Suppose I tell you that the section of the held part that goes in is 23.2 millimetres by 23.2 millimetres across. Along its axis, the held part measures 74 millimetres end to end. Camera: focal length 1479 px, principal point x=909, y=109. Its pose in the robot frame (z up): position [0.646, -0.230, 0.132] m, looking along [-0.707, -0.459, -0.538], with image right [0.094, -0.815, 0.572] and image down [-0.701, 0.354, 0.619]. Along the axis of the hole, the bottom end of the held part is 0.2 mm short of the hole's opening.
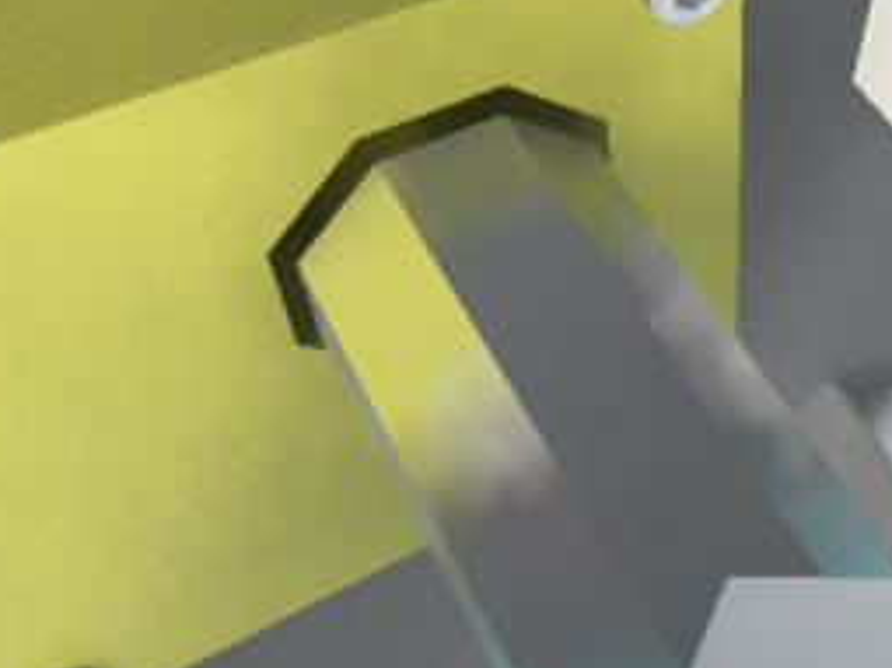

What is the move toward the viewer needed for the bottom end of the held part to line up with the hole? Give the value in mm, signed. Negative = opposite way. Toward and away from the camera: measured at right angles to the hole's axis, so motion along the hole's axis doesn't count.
0
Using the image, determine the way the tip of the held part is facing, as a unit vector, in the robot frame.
[0.00, 0.01, -1.00]
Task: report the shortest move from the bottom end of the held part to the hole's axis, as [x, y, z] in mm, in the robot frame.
[0.0, -0.1, 0.0]
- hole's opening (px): x=455, y=230
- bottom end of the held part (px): x=455, y=233
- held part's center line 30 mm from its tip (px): x=639, y=528
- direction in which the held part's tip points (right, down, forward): [-0.58, -0.62, 0.54]
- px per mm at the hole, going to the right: 13.4
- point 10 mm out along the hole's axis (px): x=510, y=320
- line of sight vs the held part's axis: 51°
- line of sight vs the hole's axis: 51°
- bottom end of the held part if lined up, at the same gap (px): x=456, y=232
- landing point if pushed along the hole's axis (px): x=454, y=231
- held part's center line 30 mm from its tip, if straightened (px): x=637, y=530
